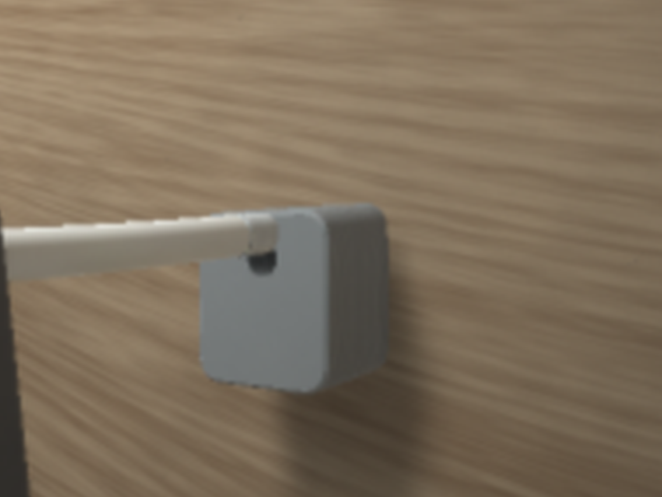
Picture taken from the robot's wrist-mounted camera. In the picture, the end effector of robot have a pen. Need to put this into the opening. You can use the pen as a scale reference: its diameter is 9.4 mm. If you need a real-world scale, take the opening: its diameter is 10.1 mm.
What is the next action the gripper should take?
Swing the pen's back end 3° further from the camera, pivoting on its leading end. Move the pen 6 mm toward the bottom of the picture and 22 mm further from the camera. Then push it straight in.
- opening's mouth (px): x=261, y=258
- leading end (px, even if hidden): x=265, y=232
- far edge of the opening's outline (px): x=247, y=260
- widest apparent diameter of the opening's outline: 37 px
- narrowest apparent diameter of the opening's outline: 29 px
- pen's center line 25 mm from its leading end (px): x=197, y=240
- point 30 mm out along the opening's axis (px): x=187, y=269
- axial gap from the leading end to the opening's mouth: 26 mm
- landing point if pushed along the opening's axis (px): x=326, y=224
